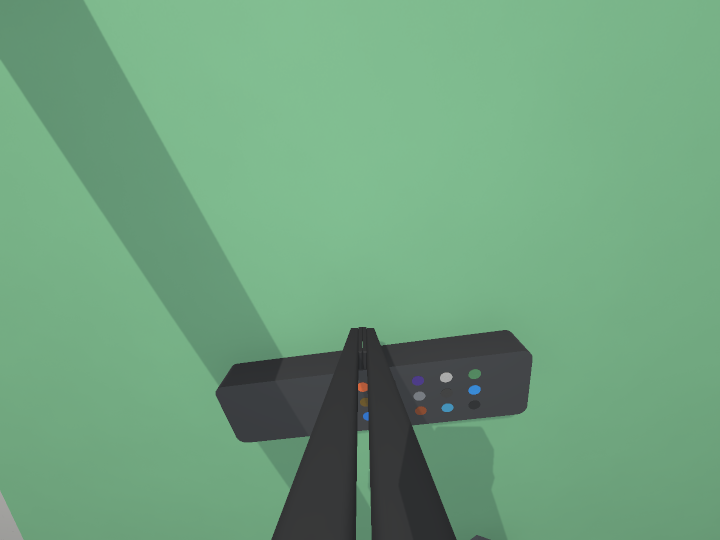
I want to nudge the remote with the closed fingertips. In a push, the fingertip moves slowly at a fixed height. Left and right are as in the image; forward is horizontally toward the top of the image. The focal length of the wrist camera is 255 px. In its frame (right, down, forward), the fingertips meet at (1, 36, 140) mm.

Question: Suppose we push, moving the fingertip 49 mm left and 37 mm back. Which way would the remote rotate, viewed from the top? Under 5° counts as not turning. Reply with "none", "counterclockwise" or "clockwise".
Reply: counterclockwise
